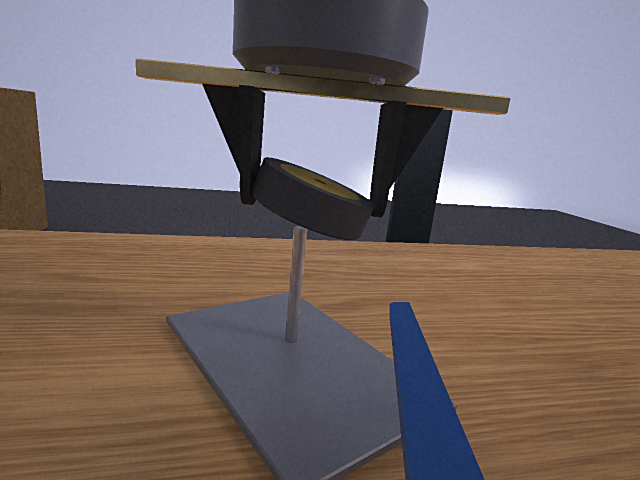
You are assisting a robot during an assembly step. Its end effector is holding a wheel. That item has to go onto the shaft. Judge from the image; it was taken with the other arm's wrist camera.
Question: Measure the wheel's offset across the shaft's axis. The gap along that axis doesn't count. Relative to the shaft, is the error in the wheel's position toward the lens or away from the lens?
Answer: Toward the lens
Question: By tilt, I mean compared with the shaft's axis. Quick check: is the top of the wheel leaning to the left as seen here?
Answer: No.
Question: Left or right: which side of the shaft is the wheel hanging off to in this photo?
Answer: right
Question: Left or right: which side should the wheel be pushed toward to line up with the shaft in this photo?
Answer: left
